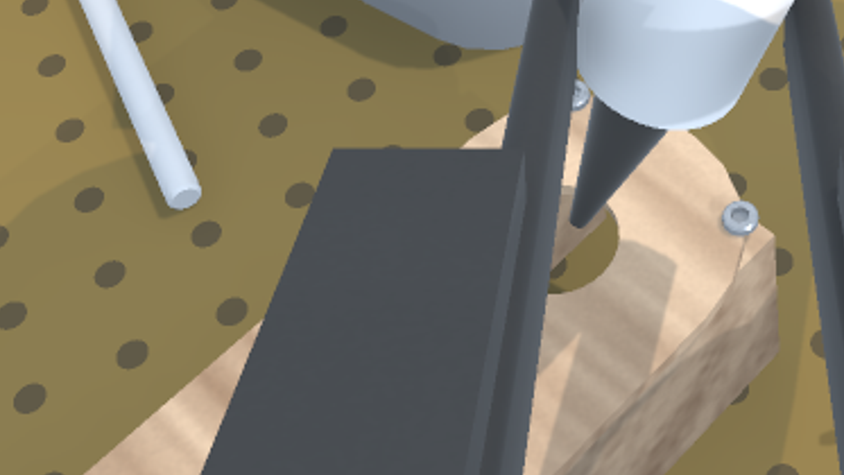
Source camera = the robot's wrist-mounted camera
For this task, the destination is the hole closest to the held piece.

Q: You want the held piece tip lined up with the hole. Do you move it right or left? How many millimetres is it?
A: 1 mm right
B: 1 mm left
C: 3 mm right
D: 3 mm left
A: D
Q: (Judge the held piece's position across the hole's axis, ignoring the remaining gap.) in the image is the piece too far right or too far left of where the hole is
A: too far right
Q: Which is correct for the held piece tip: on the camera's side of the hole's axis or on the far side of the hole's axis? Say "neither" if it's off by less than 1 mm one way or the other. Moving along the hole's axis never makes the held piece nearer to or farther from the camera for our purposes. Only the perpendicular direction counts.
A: neither
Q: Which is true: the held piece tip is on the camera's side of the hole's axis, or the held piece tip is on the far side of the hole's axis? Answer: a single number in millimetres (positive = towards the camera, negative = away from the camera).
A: 0
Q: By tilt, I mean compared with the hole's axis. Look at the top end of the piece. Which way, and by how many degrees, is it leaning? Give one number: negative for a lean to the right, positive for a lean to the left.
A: -21.2°
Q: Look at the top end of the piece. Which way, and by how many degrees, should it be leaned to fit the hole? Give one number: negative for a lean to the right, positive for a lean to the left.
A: +21.2°
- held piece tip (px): [578, 219]
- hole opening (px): [556, 238]
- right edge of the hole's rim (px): [618, 223]
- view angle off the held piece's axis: 35.6°
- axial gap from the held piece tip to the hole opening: 2 mm
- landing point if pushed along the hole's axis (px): [581, 231]
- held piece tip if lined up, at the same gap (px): [554, 227]
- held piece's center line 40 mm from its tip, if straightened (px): [532, 4]
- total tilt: 21.6°
